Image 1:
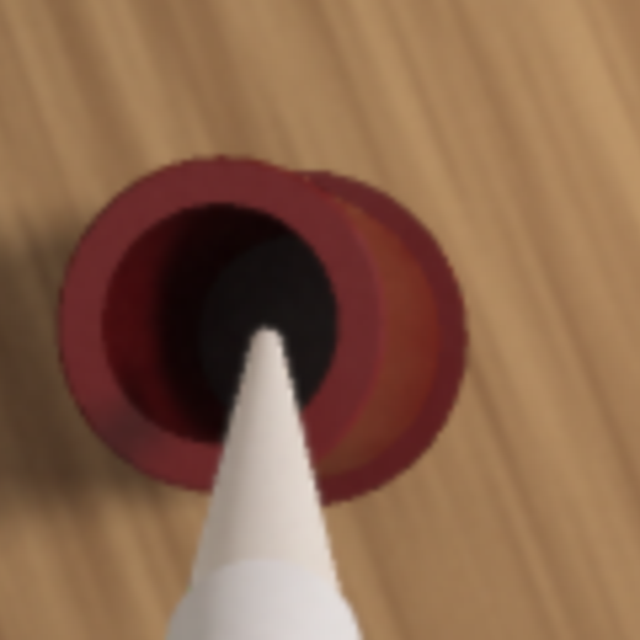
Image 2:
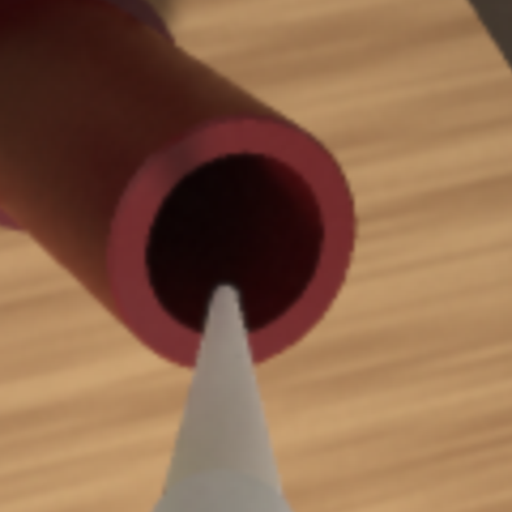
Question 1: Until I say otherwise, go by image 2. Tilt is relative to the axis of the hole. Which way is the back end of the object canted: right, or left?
It's canted left.
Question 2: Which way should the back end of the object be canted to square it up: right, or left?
It should be canted right.
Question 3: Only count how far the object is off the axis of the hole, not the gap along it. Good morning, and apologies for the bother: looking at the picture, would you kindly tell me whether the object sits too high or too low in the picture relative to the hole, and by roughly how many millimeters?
Too low, by 3 mm
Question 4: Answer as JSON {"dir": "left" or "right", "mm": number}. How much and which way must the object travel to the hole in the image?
{"dir": "right", "mm": 2}
